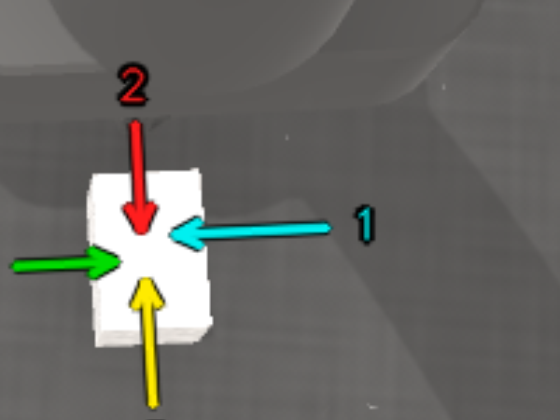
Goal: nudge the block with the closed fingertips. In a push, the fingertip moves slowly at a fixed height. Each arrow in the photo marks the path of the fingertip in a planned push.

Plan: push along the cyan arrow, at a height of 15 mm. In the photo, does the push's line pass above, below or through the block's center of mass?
Above it

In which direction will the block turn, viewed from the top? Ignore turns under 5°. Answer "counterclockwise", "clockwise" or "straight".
counterclockwise
